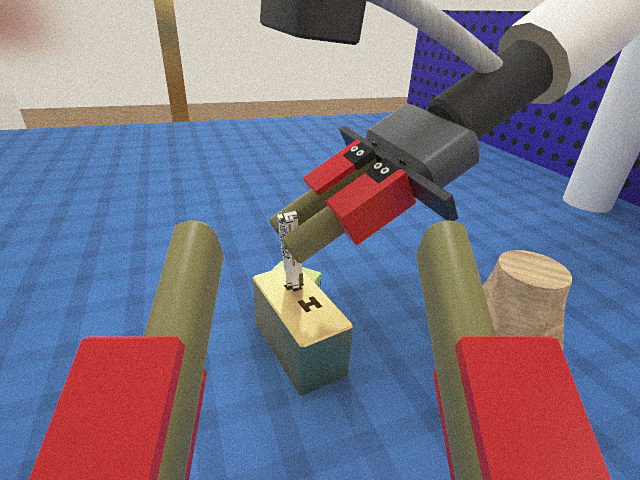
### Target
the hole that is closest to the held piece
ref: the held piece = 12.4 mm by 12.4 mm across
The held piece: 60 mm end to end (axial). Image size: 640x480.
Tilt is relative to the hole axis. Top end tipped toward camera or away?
toward
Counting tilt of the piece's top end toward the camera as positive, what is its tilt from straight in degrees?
6°
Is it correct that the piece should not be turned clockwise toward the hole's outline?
Yes
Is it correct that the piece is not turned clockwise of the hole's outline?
No
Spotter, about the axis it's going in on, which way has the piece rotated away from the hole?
Clockwise
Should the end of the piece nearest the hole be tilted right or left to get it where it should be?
left
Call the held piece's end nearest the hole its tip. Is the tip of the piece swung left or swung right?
It's swung right.
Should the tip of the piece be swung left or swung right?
It should be swung left.
